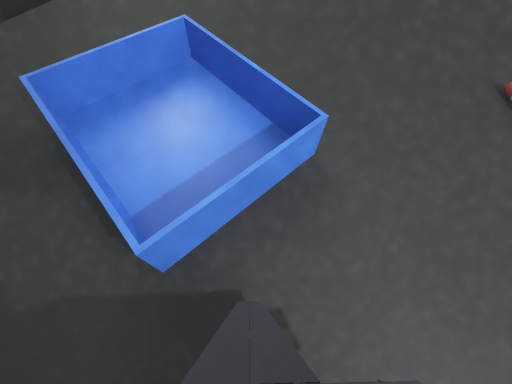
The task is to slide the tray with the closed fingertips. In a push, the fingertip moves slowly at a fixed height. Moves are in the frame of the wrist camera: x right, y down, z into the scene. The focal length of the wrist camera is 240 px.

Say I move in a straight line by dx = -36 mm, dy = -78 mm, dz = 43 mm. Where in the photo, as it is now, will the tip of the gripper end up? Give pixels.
[204, 178]

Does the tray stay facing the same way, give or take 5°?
Yes.
